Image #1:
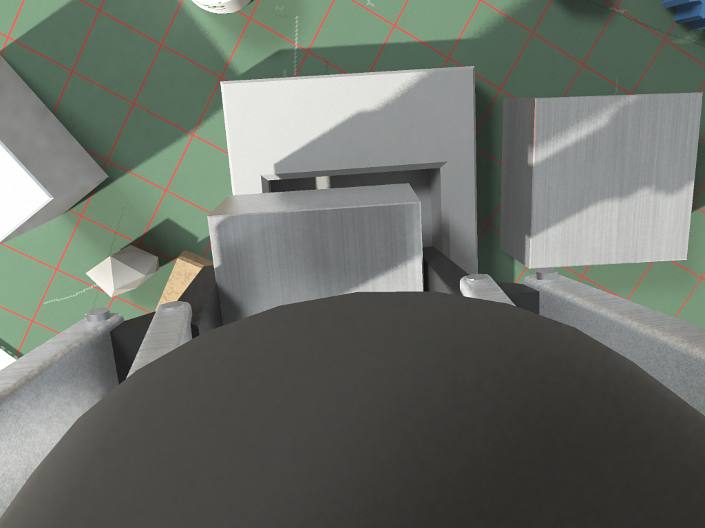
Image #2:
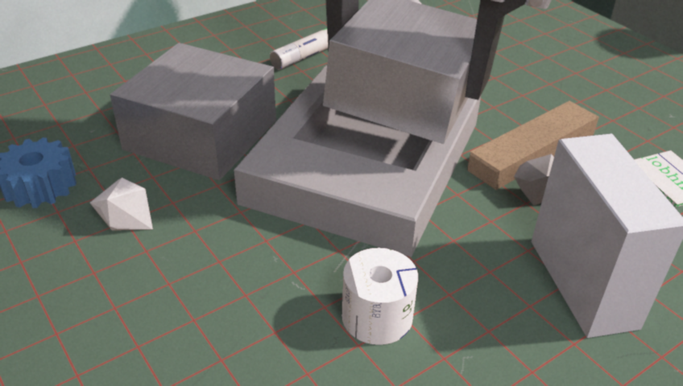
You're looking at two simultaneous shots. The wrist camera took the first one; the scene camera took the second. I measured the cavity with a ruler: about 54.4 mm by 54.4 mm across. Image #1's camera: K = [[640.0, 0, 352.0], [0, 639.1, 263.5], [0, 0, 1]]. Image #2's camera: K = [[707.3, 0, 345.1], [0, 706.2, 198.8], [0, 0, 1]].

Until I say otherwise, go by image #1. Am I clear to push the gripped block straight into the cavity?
No. Tilt the gripped block's back end 4 degrees to the right, pivoting on its leading end. Shift the gripped block 12.0 mm to the right and 1.1 mm toward the top of the picture. Then push it straight in.
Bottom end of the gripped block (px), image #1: (325, 275)
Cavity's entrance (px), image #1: (360, 259)
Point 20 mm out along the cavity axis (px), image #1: (367, 275)
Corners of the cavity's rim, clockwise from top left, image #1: (267, 181), (441, 168), (446, 331), (283, 346)
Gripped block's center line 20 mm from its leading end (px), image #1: (323, 296)
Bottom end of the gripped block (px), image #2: (402, 95)
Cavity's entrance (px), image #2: (374, 117)
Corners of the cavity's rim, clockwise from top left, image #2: (341, 75), (449, 101), (412, 167), (292, 135)
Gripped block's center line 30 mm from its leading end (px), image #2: (414, 31)
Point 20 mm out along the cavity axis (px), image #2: (376, 78)
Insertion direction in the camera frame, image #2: [-0.02, 0.76, 0.65]
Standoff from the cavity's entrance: 14.6 mm
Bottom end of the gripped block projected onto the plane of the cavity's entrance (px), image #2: (399, 123)
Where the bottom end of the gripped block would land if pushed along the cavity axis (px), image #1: (323, 263)
